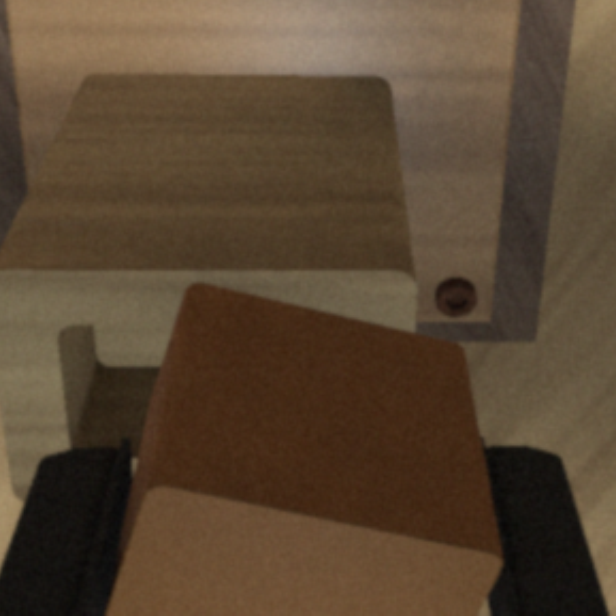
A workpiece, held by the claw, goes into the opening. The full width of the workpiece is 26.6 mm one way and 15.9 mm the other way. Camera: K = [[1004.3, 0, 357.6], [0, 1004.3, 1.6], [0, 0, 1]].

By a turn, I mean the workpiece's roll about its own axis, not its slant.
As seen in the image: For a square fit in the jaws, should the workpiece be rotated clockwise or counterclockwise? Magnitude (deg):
16° counterclockwise
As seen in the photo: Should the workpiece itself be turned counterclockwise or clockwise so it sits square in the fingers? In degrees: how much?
16° counterclockwise
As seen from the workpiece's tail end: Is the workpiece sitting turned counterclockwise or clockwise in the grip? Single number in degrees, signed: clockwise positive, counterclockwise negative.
16
